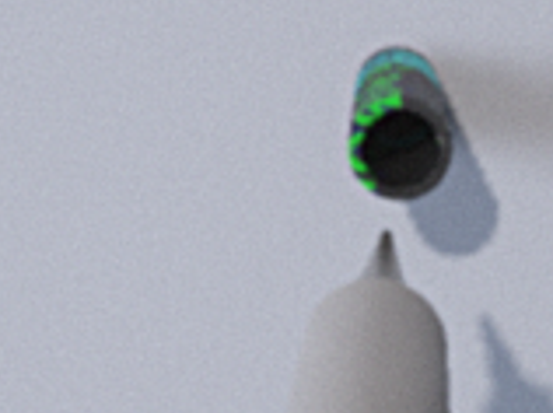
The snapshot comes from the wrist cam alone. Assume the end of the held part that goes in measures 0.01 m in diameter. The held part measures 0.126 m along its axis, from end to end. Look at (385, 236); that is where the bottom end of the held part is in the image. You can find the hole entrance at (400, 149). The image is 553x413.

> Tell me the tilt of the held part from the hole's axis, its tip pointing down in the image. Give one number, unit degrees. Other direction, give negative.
-1
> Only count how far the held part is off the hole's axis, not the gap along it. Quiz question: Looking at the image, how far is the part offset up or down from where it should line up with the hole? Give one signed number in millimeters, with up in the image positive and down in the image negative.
-4 mm
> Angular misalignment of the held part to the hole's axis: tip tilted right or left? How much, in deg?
1 degree right
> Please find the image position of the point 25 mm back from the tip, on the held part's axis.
(381, 284)
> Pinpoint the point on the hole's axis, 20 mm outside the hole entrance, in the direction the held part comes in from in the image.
(401, 171)
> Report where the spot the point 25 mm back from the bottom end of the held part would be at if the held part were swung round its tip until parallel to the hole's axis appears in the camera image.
(386, 280)
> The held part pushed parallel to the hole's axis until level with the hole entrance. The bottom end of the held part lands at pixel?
(385, 172)
